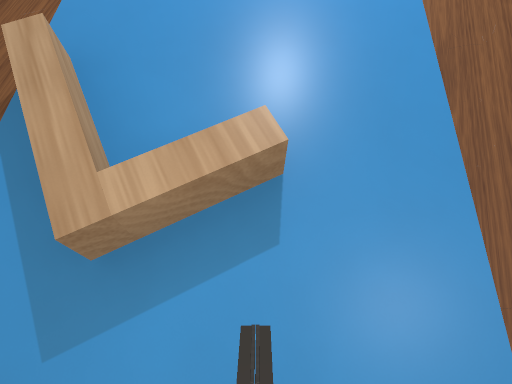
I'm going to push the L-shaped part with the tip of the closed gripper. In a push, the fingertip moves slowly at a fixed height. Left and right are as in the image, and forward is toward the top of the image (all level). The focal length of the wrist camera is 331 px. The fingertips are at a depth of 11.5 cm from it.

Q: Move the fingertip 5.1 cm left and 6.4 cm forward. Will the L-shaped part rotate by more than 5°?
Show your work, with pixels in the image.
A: The push goes from (255, 348) to (137, 184).
In the image, it goes mostly up.
The center of mass is at (112, 142). Projected to the push's height, it's at (105, 132).
The push's line passes through the center of mass.
Pushing up, through the center of mass, slides it with almost no turn.
Answer: No

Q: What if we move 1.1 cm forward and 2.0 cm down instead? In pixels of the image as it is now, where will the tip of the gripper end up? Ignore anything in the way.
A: (255, 319)

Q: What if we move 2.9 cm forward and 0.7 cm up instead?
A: (255, 261)

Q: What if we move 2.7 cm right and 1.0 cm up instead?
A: (339, 347)

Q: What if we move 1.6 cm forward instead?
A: (255, 300)

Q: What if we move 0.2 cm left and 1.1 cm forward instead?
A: (250, 313)

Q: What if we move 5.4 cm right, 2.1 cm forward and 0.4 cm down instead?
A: (395, 287)
